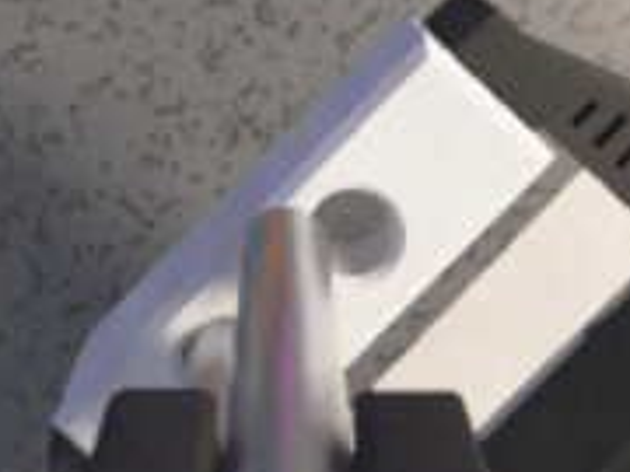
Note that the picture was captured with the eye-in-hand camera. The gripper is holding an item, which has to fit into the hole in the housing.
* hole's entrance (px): [351, 235]
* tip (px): [286, 248]
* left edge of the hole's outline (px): [306, 239]
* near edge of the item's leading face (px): [282, 206]
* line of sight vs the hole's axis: 20°
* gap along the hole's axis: 2.9 mm
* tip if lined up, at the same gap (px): [353, 244]
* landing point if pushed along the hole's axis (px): [286, 239]
